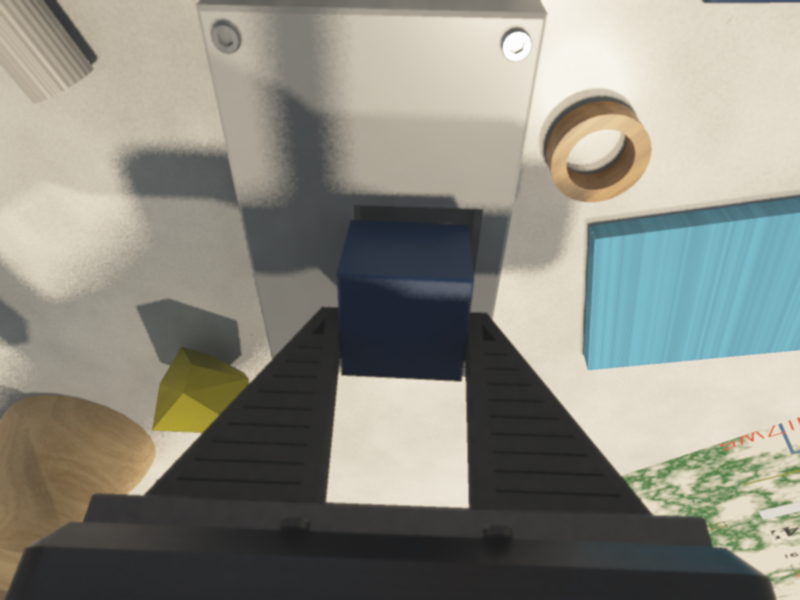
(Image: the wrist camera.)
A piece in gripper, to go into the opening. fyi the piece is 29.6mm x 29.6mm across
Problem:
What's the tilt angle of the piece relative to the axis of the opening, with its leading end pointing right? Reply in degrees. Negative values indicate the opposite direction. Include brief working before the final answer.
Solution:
Leading end at [407, 271]
20 mm back along its center line: [404, 314]
If it were straight, that would be at [405, 323]
The difference has a component of 1.3 px left
At about 4.16 px/mm, that's 1.3 / 4.16 = 0.3 mm
Its tail end leans asin(0.3 / 20) = 1° that way, so its leading end points right
Answer: +1
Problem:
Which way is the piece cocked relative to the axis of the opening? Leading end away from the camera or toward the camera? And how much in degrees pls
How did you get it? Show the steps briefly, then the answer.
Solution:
If it were straight, the piece would be seen about 40° from end-on
It's seen about 31° from end-on
Its tail end leans 40 - 31 = 9° toward the camera, so its leading end points away from the camera
Answer: Away, 9°
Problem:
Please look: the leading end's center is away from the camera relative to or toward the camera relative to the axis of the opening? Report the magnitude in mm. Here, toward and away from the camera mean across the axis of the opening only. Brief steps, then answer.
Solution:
Leading end at [407, 271], opening at [416, 258]
Gap along the axis ≈ 2.4 mm
Pushed straight in, it lands at [407, 265]
Its miss has a component of 7.4 px away from the camera
Scale that way ≈ 2.9 px/mm
Offset = 7.4 / 2.9 = 2.6 mm
Answer: Away, 2.6 mm
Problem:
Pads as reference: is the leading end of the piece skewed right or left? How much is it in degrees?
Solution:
Right, 1°
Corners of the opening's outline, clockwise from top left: [353, 205], [483, 208], [470, 304], [358, 300]
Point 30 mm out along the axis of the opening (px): [414, 339]
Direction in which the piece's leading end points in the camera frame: [0.05, -0.56, 0.82]
